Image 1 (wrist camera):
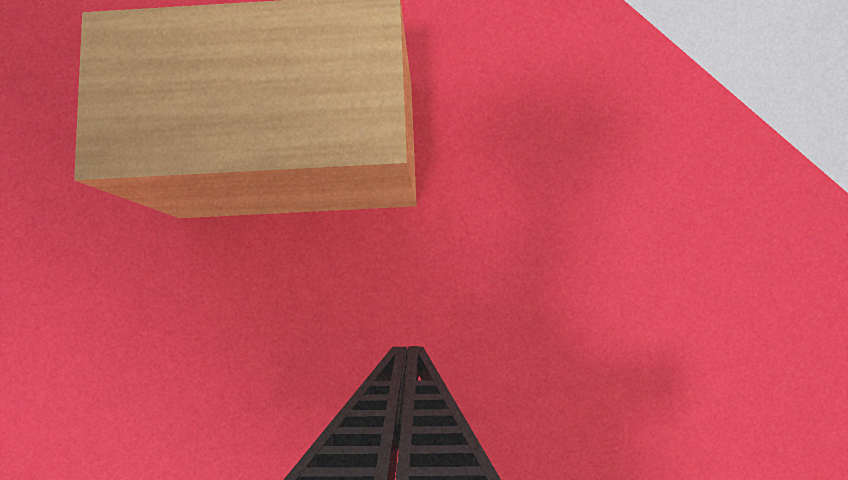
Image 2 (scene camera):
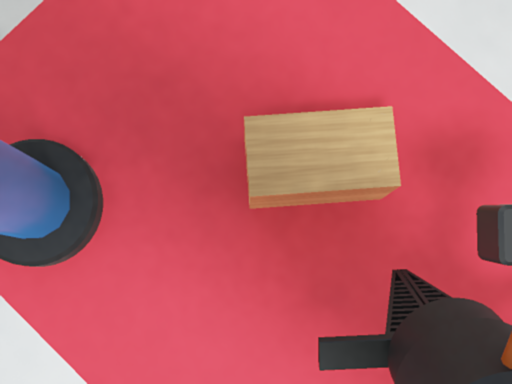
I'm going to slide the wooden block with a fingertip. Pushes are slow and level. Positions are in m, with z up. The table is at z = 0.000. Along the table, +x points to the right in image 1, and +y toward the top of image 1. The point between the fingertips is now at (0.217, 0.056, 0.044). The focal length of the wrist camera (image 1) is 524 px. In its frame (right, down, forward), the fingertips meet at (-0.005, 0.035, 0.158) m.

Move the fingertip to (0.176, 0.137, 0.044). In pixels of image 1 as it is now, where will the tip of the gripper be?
(282, 102)

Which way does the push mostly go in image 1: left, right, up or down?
up

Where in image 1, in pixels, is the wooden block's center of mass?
(272, 122)

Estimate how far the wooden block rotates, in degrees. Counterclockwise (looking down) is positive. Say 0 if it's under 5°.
10
